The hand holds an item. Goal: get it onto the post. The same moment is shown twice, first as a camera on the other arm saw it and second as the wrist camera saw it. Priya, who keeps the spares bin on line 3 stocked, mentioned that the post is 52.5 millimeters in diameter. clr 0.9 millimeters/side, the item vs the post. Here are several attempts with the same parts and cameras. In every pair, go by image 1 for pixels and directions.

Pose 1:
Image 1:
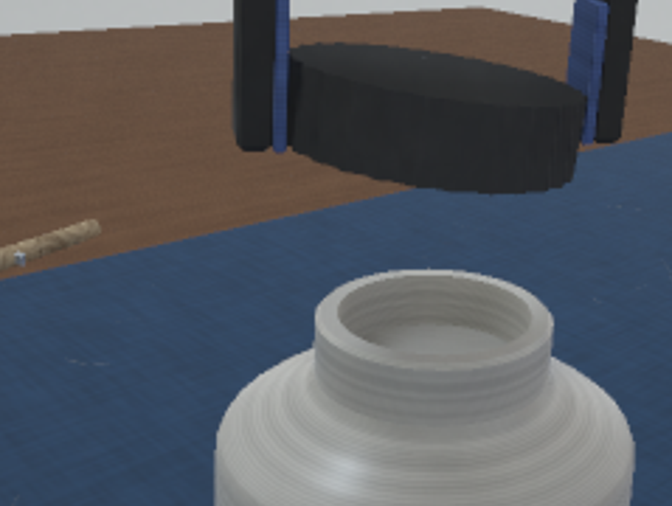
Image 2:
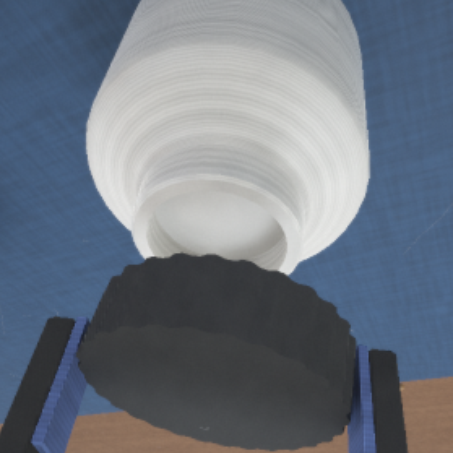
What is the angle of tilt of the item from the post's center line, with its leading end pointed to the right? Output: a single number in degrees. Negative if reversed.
-6
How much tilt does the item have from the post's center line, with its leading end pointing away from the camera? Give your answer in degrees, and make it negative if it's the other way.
-2
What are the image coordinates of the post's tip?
(435, 311)

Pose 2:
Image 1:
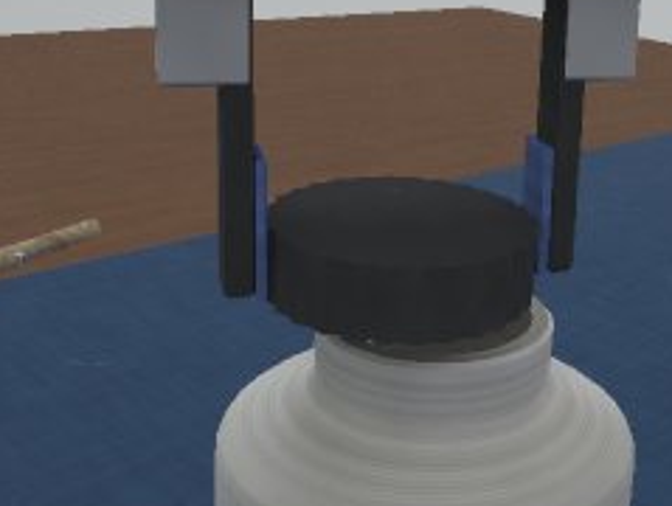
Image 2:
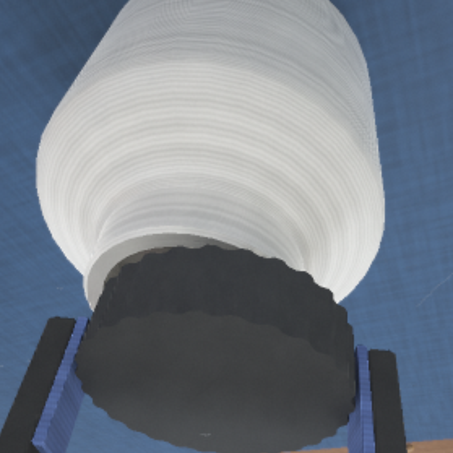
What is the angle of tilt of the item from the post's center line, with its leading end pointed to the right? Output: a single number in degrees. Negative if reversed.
-1
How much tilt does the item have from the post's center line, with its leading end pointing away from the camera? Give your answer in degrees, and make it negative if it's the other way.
1
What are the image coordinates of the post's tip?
(435, 311)
